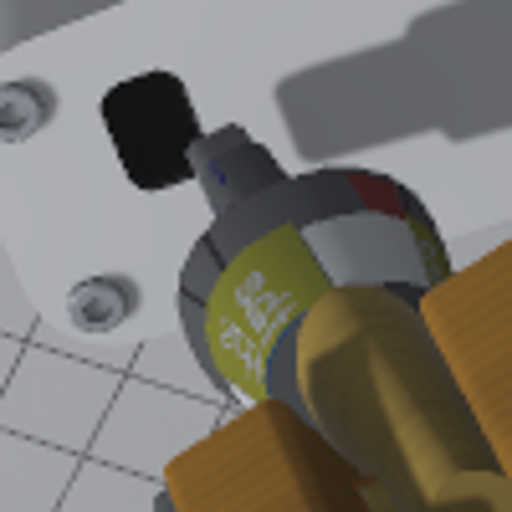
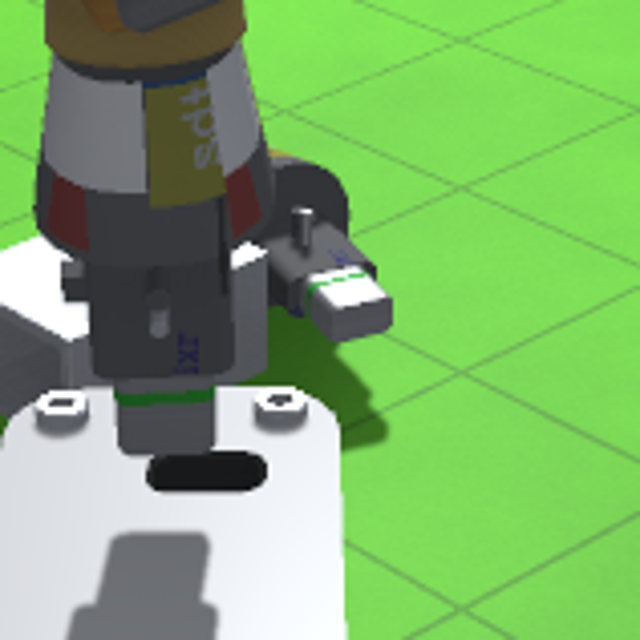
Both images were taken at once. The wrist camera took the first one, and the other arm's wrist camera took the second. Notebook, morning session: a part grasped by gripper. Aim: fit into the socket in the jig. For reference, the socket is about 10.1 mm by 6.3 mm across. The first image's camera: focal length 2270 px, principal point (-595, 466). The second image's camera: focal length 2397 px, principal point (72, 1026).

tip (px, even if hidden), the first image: (229, 173)
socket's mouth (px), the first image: (155, 131)
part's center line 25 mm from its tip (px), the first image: (313, 293)
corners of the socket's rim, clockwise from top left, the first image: (99, 96), (171, 68), (210, 166), (140, 192)
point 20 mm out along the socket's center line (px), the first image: (169, 231)
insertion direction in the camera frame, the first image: [0.21, -0.53, 0.82]
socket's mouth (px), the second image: (206, 472)
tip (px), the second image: (167, 437)
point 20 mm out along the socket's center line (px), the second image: (202, 270)
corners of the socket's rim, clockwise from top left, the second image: (153, 455), (261, 453), (260, 489), (150, 490)
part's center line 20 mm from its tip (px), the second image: (157, 248)
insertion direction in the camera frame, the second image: [0.05, 0.72, 0.69]
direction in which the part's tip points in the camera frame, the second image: [0.08, 0.59, 0.80]
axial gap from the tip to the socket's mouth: 6 mm
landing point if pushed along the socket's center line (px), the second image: (169, 500)
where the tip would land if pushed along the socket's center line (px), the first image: (222, 142)
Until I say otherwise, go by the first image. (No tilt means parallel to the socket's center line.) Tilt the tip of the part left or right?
Right
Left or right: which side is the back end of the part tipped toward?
Right
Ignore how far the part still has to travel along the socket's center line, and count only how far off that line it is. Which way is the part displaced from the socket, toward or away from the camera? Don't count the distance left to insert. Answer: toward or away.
away
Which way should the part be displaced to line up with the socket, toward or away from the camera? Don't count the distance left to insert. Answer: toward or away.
toward
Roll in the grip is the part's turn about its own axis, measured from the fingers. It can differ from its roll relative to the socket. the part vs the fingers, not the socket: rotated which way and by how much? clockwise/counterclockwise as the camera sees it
clockwise, 16°
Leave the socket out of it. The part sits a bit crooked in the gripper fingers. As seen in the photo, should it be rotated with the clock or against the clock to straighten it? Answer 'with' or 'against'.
against
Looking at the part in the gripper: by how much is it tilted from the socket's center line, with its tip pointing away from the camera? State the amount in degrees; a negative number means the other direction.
1
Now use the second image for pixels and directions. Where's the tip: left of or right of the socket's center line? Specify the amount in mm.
3 mm left
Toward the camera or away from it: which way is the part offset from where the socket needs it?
Toward
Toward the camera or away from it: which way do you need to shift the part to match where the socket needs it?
Away
